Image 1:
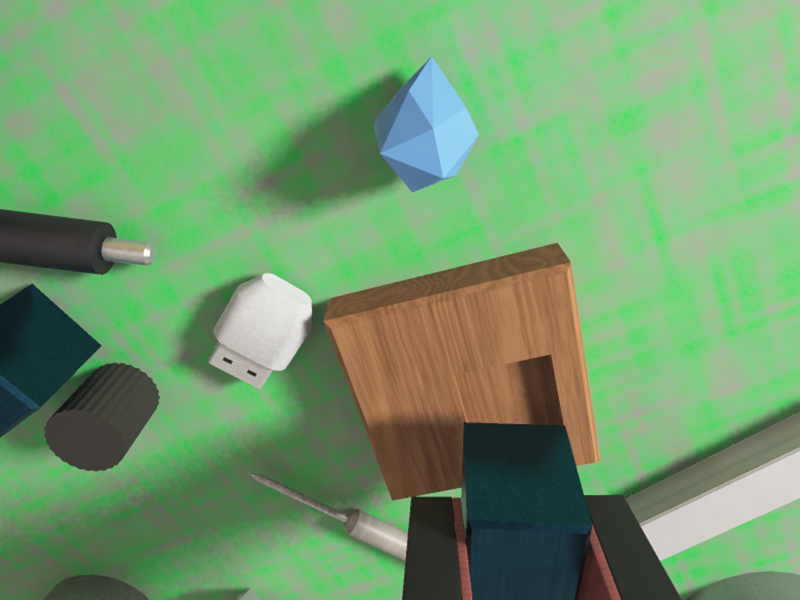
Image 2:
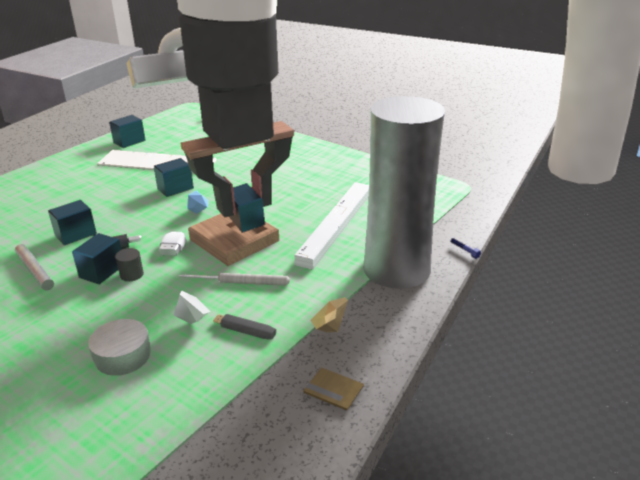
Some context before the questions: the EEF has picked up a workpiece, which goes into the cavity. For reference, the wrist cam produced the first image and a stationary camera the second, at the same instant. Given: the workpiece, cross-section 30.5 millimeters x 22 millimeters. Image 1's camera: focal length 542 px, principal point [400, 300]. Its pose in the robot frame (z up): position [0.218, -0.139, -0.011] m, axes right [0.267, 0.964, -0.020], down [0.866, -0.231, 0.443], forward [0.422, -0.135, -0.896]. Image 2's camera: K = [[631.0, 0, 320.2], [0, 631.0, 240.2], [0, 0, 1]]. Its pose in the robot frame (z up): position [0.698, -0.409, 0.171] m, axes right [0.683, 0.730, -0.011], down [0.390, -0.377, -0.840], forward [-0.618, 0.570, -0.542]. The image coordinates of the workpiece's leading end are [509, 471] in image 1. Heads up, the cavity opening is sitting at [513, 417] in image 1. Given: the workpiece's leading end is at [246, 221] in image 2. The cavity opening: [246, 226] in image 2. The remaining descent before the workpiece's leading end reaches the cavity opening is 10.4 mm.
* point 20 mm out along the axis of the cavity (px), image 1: [529, 477]
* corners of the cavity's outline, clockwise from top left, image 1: [453, 375], [551, 354], [569, 456], [480, 473]
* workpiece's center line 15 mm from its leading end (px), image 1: [515, 524]
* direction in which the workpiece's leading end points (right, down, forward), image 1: [0.08, -0.48, 0.87]
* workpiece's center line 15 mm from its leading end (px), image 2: [244, 206]
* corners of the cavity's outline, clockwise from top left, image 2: [225, 224], [246, 215], [268, 228], [247, 238]
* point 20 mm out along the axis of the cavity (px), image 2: [244, 207]
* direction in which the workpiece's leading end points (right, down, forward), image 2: [0.05, 0.80, 0.60]
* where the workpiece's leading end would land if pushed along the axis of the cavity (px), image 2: [247, 231]
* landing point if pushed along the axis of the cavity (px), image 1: [502, 441]
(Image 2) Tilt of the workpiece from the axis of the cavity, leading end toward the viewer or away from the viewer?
away
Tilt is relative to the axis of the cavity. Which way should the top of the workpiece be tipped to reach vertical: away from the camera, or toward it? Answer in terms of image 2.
away
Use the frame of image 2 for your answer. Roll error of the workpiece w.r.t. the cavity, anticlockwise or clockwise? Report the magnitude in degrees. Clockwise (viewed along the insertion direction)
14° clockwise
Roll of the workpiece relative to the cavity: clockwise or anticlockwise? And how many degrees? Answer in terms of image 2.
14° clockwise
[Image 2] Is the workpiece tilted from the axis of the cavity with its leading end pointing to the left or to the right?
right
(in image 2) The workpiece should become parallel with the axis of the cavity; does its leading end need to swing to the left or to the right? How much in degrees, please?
3° left
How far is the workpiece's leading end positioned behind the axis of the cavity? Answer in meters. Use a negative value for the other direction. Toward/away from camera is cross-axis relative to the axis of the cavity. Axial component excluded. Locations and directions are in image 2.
-0.0077
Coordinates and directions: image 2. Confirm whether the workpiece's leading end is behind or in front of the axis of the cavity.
in front
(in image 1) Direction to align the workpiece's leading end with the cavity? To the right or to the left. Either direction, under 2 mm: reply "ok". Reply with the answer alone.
right
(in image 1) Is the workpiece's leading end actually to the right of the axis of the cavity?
no
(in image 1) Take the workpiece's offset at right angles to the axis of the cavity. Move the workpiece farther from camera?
No
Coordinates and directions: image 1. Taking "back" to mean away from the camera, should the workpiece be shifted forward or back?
forward
